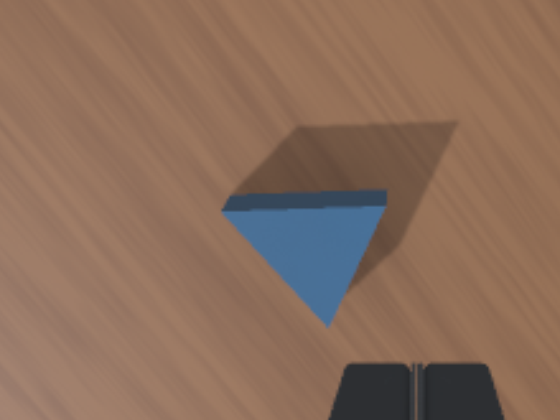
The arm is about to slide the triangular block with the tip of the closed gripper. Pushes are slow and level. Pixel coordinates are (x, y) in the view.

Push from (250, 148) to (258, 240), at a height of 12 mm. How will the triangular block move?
It slides, and turns counterclockwise by about 35° (seen from above).

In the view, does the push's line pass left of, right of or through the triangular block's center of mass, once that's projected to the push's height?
Left of it

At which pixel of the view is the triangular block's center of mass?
(314, 240)

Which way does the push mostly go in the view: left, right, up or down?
down
